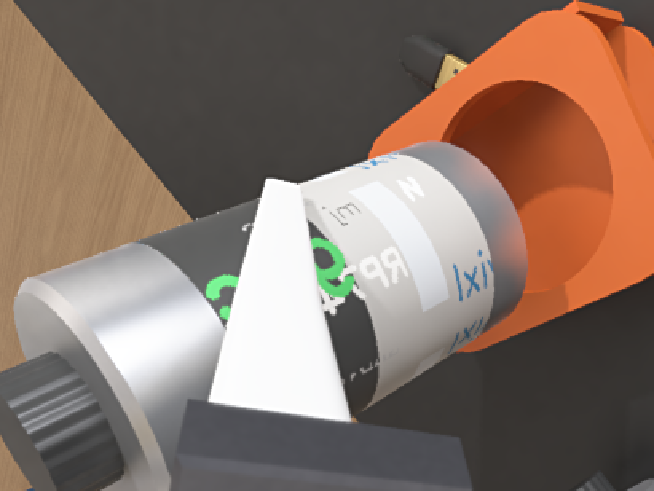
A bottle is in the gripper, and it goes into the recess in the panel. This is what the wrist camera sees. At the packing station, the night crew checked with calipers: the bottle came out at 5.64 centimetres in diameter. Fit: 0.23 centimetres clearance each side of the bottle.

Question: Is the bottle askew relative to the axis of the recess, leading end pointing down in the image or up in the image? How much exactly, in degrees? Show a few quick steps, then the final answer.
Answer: Leading end at (453, 237)
50 mm back along its center line: (318, 303)
If it were straight, that would be at (328, 264)
The difference has a component of 37.3 px down in the image
At about 4.17 px/mm, that's 37.3 / 4.17 = 8.9 mm
Its back end leans asin(8.9 / 50) = 10° that way, so its leading end points up in the image
Answer: 10° up

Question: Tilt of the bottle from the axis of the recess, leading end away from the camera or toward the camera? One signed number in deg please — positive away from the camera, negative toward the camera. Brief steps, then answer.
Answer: Leading end at (453, 237)
50 mm back along its center line: (318, 303)
If it were straight, that would be at (328, 264)
The difference has a component of 22.3 px away from the camera
At about 2.83 px/mm, that's 22.3 / 2.83 = 7.9 mm
Its back end leans asin(7.9 / 50) = 9° that way, so its leading end points toward the camera
Answer: -9

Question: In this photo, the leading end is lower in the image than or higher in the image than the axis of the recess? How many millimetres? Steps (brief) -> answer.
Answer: Leading end at (453, 237), recess at (515, 190)
Gap along the axis ≈ 14.9 mm
Pushed straight in, it lands at (482, 230)
Its miss has a component of 33.6 px down in the image
Scale that way ≈ 3.39 px/mm
Offset = 33.6 / 3.39 = 9.9 mm
Answer: 9.9 mm lower

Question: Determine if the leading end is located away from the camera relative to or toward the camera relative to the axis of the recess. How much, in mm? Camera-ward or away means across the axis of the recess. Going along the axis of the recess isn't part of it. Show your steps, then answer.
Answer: Leading end at (453, 237), recess at (515, 190)
Gap along the axis ≈ 14.9 mm
Pushed straight in, it lands at (482, 230)
Its miss has a component of 39.5 px away from the camera
Scale that way ≈ 2.81 px/mm
Offset = 39.5 / 2.81 = 14.1 mm
Answer: 14.1 mm away

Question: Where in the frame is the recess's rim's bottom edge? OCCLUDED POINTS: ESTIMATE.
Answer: (532, 293)

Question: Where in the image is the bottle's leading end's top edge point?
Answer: (425, 148)

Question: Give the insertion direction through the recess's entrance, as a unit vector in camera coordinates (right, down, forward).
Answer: [0.58, -0.23, 0.78]
